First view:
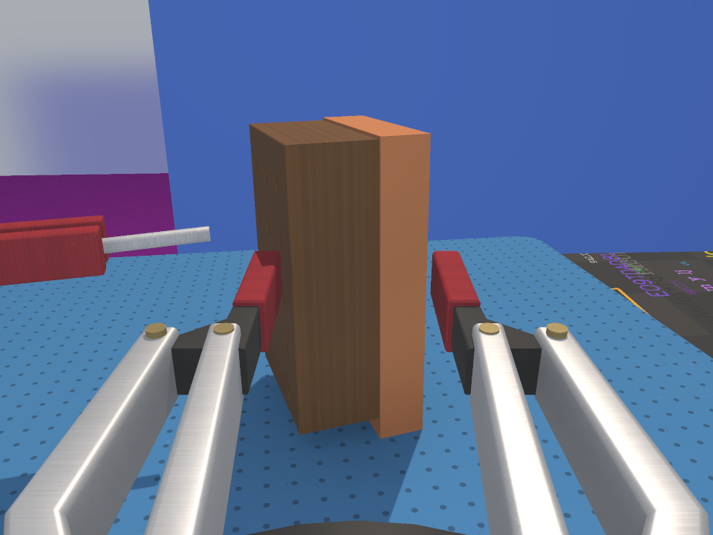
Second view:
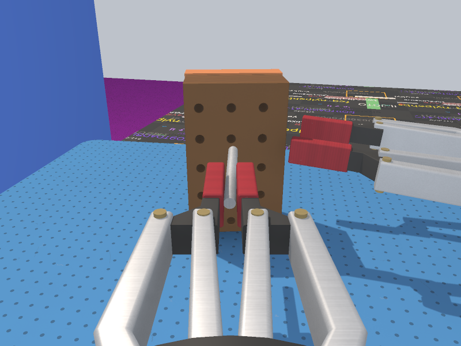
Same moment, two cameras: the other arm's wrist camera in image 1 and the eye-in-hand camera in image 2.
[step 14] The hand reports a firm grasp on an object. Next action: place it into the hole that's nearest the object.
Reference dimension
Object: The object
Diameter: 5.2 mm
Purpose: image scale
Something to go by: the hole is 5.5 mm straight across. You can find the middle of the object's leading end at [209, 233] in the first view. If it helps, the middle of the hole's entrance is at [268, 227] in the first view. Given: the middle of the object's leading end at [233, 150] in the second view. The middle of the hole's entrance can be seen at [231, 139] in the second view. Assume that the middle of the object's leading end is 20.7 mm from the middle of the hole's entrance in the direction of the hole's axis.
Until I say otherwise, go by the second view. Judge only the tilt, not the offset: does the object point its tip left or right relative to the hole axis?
right

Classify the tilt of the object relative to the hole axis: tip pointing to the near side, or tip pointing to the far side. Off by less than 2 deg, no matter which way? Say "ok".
ok

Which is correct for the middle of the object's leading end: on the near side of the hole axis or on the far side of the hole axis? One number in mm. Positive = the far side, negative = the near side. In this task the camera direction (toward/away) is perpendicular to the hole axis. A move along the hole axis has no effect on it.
0.0
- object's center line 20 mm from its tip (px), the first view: [149, 240]
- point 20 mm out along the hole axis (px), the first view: [211, 233]
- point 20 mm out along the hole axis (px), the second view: [232, 150]
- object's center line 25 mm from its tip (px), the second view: [231, 169]
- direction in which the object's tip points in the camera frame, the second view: [0.03, -0.43, 0.90]
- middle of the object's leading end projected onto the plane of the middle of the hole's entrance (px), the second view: [231, 138]
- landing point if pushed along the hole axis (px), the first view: [268, 227]
